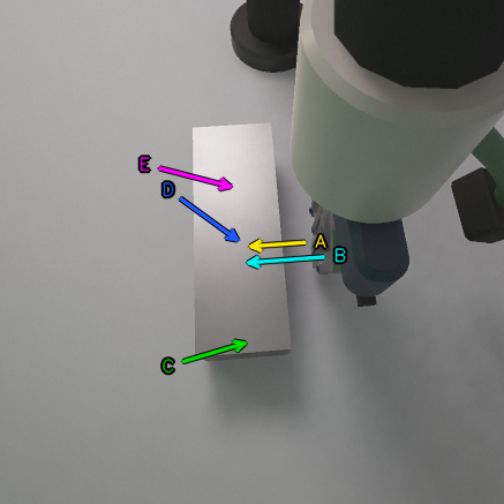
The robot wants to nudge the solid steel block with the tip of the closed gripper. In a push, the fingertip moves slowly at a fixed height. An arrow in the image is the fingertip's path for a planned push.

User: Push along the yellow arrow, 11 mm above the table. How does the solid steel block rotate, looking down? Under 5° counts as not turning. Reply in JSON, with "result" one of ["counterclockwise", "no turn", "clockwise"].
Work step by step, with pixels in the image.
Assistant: The push goes from (304, 242) to (251, 246).
In the image, it goes mostly left.
The center of mass is at (239, 239). Projected to the push's height, it's at (241, 246).
The push's line passes through the center of mass.
Pushing left, through the center of mass, slides it with almost no turn.
Answer: {"result": "no turn"}
